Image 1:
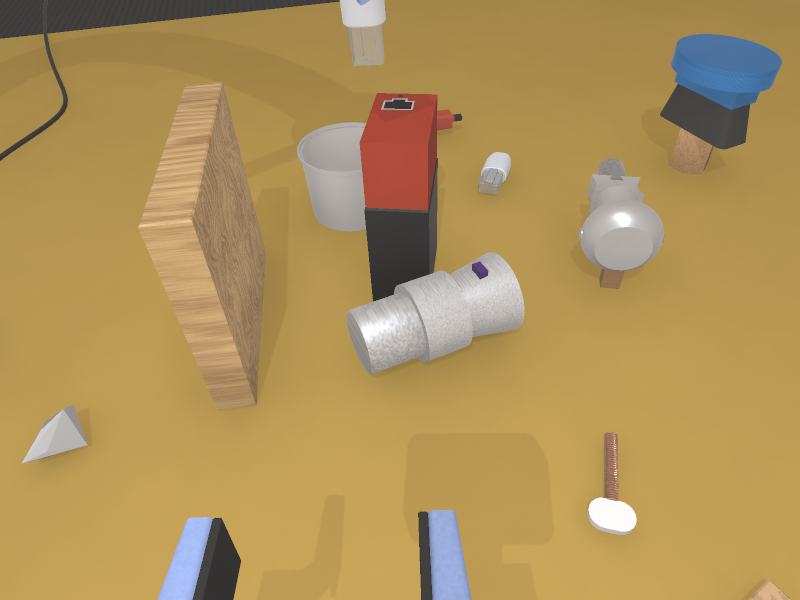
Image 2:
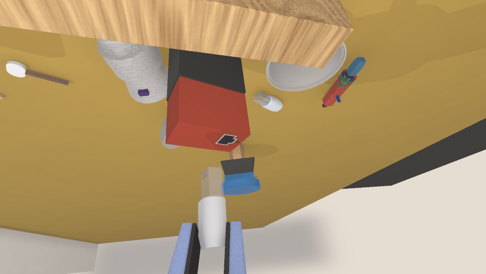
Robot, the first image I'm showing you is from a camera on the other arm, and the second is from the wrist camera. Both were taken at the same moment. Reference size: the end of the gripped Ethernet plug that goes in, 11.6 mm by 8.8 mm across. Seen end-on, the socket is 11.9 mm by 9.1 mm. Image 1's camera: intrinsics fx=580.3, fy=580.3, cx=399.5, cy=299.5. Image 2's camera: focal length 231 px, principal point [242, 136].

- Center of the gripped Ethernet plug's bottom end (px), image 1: [369, 62]
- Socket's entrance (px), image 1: [398, 105]
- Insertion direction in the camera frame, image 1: [0.04, 0.72, 0.69]
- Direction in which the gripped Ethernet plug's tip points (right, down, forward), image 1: [0.07, 0.70, 0.71]
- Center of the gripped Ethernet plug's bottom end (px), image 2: [210, 171]
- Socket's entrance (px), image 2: [225, 139]
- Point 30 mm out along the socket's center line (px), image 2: [229, 187]
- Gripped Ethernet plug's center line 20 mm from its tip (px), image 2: [211, 210]
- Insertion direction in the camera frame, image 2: [-0.11, -0.89, 0.45]
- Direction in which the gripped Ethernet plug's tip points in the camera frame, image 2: [-0.10, -0.87, 0.49]
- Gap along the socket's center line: 24.4 mm
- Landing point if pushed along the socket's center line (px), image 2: [208, 129]
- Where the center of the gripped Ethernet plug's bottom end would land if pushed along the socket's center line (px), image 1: [373, 121]

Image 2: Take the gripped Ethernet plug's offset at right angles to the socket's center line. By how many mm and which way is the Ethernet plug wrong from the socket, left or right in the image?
9.7 mm left

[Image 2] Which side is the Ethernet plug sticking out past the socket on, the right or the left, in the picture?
left

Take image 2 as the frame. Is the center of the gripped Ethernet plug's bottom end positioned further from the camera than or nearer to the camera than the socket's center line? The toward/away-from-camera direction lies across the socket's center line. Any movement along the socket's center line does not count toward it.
Nearer

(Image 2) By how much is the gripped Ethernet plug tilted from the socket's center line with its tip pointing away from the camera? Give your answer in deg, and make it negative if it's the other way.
3

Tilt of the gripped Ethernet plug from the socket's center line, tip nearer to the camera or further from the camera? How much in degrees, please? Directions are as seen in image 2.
3° further

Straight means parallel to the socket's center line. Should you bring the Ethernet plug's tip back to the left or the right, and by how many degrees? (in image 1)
The left, 2°
